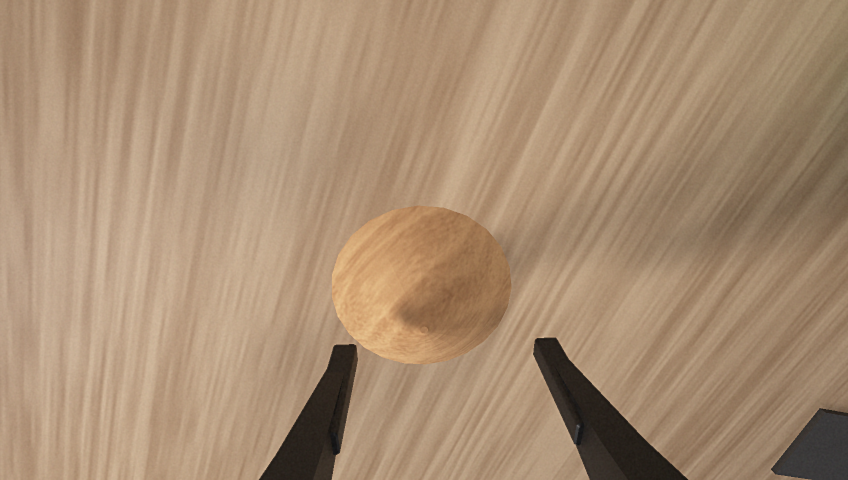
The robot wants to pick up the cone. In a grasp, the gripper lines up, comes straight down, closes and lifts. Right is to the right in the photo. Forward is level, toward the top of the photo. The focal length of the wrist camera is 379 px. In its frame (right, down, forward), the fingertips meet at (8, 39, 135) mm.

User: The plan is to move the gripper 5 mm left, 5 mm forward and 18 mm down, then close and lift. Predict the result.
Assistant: It slips out of the fingers as they lift.

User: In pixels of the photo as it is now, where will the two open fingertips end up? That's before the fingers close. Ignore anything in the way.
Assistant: (350, 313) and (509, 308)

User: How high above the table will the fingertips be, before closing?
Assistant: 19 mm

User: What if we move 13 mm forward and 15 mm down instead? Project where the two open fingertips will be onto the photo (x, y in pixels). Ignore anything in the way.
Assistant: (360, 298) and (525, 293)

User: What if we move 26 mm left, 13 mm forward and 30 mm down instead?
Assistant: (302, 281) and (453, 276)

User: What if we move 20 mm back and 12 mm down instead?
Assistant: (364, 373) and (519, 368)

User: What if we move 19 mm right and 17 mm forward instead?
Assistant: (411, 310) and (594, 305)

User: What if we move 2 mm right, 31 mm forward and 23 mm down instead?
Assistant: (365, 246) and (529, 241)
